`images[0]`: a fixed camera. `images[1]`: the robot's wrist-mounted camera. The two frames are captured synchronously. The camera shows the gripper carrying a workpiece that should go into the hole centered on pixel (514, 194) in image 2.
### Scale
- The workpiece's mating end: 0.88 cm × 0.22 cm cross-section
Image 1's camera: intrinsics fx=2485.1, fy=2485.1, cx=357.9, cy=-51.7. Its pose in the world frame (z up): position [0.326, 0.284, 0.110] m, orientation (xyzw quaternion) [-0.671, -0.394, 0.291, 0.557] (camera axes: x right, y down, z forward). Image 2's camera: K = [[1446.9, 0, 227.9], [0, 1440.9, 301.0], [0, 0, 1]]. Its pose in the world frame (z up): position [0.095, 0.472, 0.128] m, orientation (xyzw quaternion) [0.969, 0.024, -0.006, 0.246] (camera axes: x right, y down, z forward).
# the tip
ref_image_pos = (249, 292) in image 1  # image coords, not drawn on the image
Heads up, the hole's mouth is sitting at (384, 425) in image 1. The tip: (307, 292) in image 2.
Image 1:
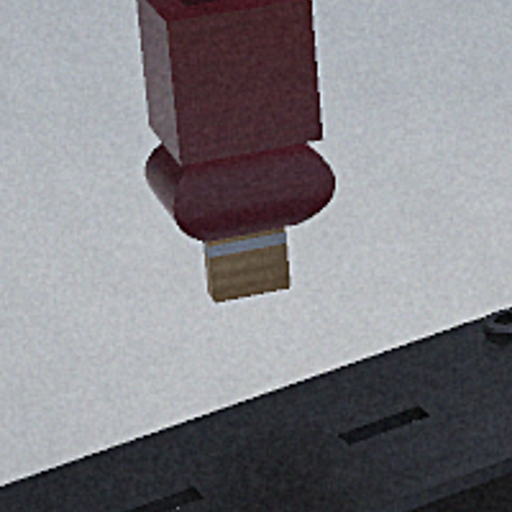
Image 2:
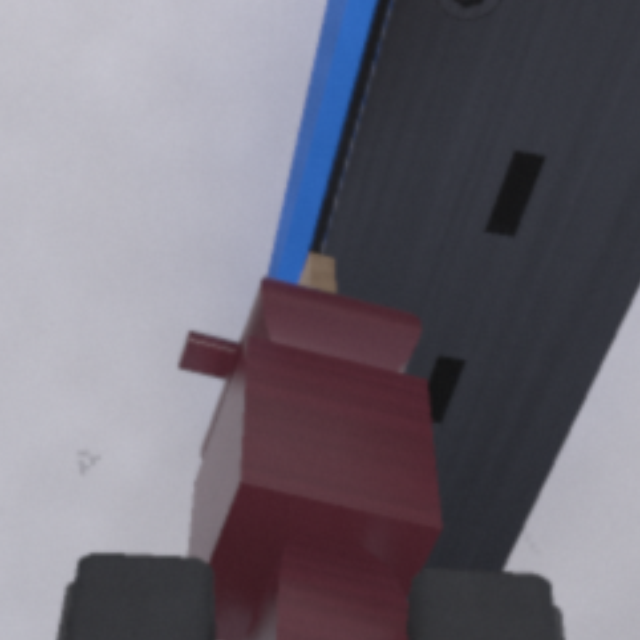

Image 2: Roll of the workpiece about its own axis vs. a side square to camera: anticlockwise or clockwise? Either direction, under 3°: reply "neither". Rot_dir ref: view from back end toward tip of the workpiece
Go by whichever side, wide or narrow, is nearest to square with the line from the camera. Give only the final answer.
clockwise
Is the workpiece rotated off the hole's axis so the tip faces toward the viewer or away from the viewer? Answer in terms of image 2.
away
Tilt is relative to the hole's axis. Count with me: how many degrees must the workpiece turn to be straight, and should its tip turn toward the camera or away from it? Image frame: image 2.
4.9 degrees, toward the camera.
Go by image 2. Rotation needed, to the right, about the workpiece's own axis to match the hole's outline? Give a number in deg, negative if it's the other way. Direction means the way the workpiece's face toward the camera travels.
-5.6
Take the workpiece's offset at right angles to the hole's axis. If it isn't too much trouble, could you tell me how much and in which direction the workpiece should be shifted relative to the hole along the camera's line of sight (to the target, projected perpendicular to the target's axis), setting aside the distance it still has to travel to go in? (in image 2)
1 mm toward the camera
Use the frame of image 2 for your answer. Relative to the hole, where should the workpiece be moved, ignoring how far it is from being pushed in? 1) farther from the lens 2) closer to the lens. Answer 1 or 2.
2
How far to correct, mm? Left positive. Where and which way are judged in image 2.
-19 mm
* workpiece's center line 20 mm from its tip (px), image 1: (233, 120)
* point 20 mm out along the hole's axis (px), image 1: (354, 253)
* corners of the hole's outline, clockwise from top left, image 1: (337, 434), (418, 405), (430, 416), (348, 445)
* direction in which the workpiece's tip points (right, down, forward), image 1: [0.07, 0.96, 0.26]
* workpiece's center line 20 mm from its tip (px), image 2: (306, 445)
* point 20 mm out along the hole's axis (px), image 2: (535, 343)
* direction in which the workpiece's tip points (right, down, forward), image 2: [0.05, -0.59, 0.81]
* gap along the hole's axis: 11 mm
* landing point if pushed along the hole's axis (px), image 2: (309, 215)
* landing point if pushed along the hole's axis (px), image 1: (266, 382)
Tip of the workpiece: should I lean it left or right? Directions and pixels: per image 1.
Right.
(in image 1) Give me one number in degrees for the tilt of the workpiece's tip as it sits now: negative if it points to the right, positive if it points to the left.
+4.9°
